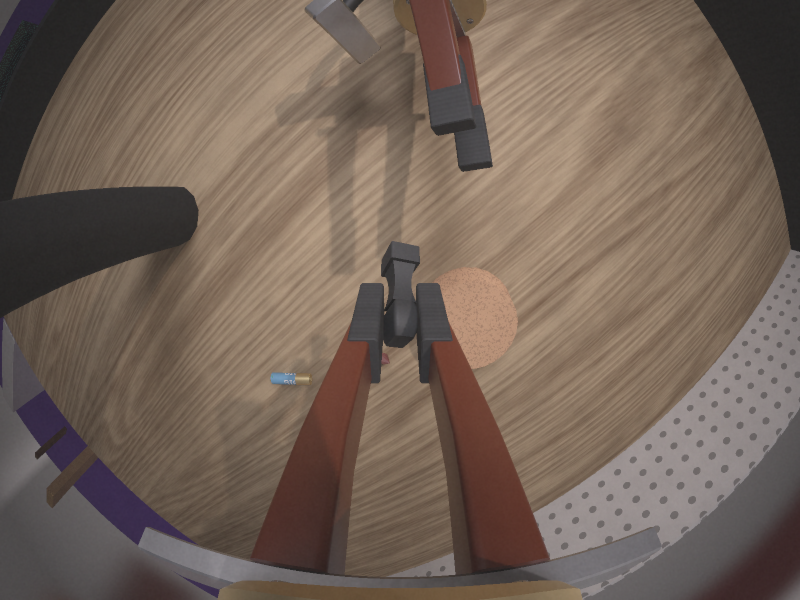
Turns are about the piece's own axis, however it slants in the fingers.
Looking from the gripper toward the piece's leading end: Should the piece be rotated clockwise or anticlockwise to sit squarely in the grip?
Anticlockwise
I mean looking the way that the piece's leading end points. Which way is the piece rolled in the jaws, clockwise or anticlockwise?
Clockwise
